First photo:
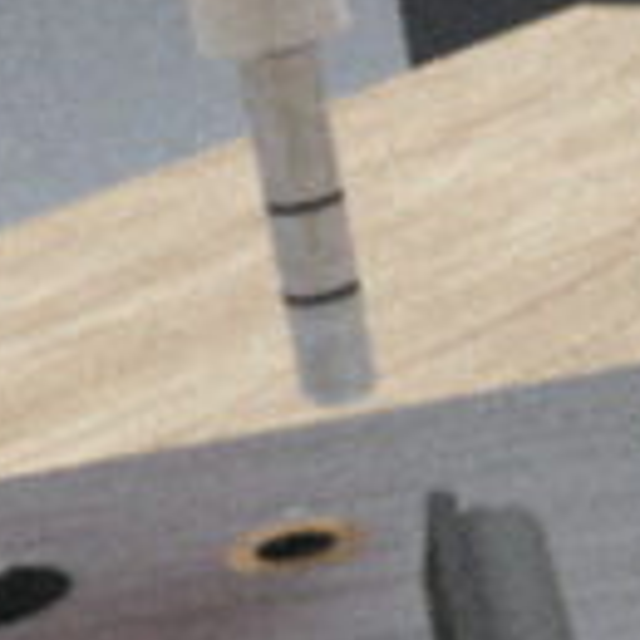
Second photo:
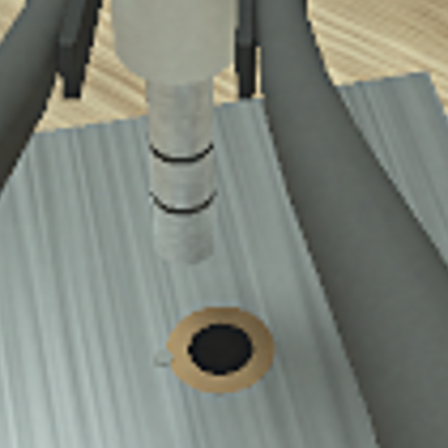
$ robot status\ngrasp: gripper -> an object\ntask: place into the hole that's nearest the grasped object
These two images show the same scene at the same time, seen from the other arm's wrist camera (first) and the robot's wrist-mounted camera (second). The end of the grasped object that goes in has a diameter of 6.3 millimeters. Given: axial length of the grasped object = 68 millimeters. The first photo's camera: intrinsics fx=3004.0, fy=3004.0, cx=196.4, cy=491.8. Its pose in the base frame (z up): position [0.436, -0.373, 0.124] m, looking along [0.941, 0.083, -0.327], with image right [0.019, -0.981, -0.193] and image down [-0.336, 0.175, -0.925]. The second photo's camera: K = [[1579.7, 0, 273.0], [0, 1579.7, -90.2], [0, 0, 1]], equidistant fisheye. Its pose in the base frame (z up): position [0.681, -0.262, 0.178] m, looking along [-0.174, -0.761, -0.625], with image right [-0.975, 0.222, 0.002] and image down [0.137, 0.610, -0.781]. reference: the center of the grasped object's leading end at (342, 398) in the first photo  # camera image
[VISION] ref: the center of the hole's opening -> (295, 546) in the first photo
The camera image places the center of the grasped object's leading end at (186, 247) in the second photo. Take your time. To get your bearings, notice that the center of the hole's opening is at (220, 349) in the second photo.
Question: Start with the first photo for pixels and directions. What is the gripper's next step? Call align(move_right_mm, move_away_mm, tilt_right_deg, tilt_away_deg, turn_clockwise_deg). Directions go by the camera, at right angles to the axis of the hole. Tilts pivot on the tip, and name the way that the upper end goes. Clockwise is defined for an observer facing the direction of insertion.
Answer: align(-6.0, -2.0, 0, 1, 0)
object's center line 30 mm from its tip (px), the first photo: (272, 36)
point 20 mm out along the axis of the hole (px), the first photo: (249, 313)
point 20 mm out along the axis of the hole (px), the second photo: (216, 231)
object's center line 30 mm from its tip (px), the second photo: (177, 39)
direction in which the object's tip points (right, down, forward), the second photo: [-0.01, 0.78, 0.62]
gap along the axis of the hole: 11 mm
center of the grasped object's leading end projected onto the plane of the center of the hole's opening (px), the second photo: (189, 310)
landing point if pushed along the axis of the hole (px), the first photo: (366, 524)
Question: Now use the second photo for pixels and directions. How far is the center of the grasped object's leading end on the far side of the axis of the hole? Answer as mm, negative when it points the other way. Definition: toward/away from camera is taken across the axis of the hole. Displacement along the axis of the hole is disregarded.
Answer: 5
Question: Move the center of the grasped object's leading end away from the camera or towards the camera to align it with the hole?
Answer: towards
